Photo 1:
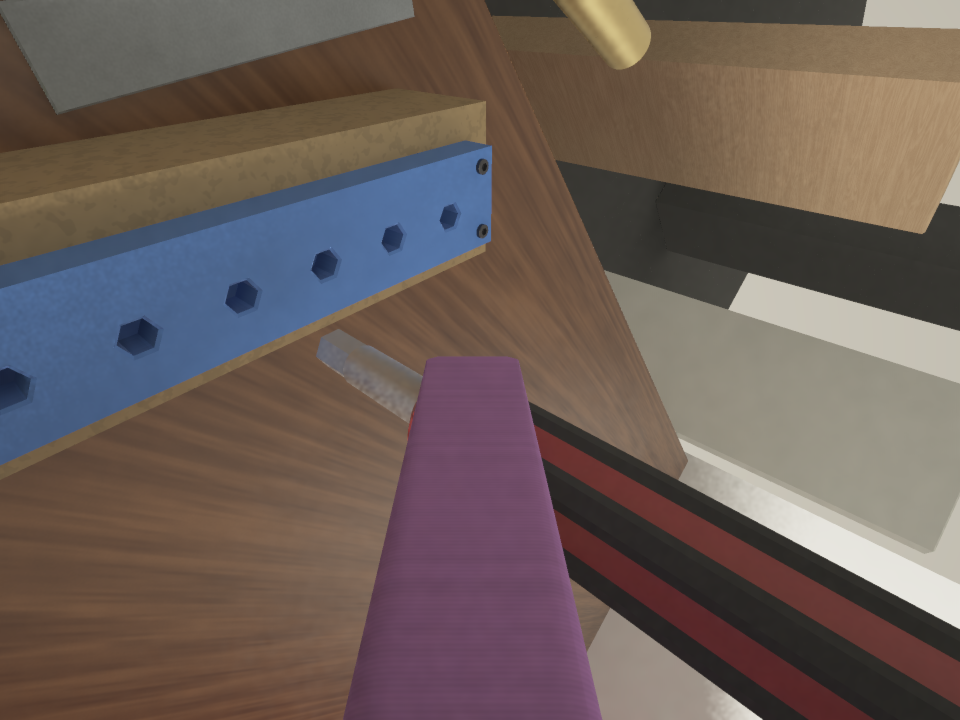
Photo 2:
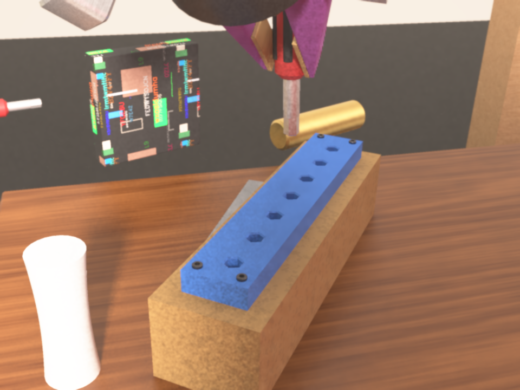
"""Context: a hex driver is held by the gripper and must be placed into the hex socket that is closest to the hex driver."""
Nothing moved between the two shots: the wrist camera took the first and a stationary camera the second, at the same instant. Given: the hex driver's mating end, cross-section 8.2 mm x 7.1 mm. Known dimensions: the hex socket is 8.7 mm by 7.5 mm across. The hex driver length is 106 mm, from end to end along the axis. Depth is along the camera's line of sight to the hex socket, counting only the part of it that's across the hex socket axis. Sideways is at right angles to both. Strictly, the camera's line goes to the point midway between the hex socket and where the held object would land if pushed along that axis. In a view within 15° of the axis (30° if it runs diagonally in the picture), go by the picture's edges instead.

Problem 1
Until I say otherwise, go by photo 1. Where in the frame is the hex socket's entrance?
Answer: (243, 297)

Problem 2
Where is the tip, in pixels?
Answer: (332, 347)

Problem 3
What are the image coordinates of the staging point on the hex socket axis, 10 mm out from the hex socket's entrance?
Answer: (265, 311)

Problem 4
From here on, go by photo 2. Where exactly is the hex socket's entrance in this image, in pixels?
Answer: (291, 195)

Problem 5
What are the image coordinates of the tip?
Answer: (291, 133)

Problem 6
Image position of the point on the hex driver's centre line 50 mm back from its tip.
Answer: (291, 38)

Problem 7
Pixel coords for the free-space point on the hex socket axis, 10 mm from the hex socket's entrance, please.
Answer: (292, 179)

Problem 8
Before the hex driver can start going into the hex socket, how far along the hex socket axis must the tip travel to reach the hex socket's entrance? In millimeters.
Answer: 36.4 mm

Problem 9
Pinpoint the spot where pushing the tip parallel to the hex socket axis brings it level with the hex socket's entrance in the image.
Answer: (288, 195)

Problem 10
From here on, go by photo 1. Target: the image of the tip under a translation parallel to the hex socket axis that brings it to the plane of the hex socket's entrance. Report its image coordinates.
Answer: (240, 292)

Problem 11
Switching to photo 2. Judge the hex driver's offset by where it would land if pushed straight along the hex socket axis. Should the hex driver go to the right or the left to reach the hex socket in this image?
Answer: The right

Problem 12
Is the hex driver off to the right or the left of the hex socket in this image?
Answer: The left

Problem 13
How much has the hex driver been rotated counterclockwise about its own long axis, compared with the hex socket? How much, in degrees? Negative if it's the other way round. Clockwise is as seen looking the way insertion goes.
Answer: +1

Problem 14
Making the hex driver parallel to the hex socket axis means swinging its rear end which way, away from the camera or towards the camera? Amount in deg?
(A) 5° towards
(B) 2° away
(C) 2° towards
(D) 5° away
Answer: B

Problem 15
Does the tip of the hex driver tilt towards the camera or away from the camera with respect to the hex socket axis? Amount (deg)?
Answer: Away, 2°

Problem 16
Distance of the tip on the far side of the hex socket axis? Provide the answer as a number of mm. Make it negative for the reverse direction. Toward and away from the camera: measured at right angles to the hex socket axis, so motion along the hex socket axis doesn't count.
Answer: +0.2

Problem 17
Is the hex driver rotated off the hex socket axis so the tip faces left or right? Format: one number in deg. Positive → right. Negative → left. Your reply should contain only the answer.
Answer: +2

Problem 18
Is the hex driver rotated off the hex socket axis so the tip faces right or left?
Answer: Right
